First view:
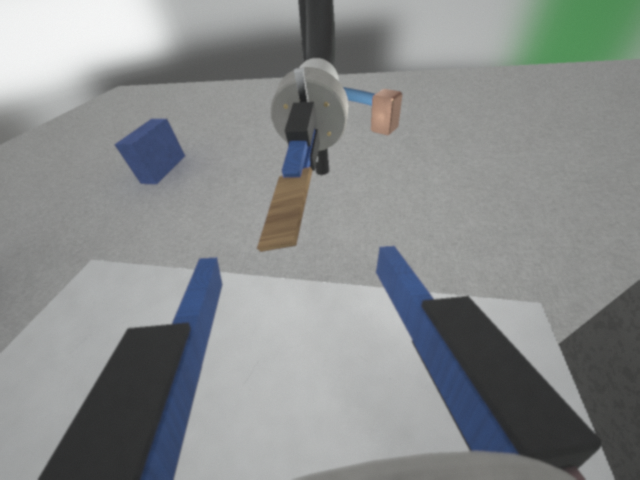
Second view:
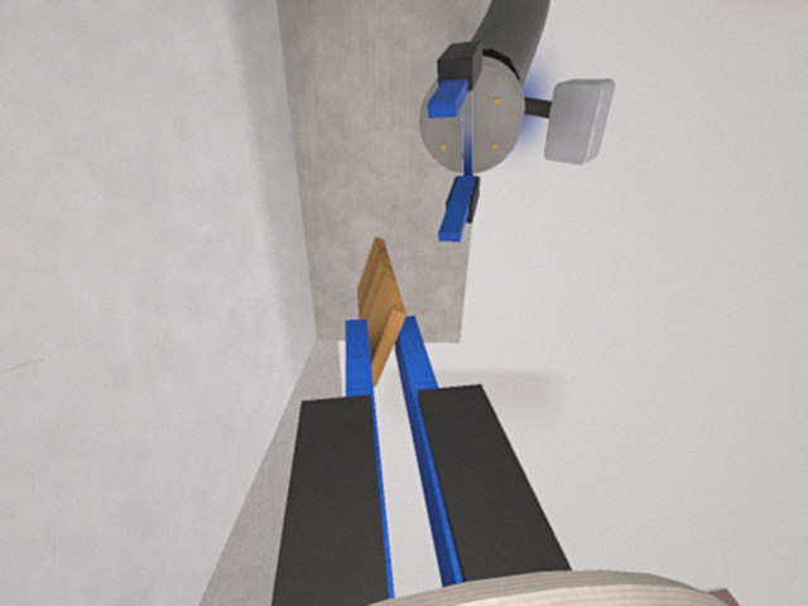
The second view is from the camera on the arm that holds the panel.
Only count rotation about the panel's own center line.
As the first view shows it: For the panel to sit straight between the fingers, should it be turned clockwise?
Yes
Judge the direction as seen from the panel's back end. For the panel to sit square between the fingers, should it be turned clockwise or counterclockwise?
Counterclockwise
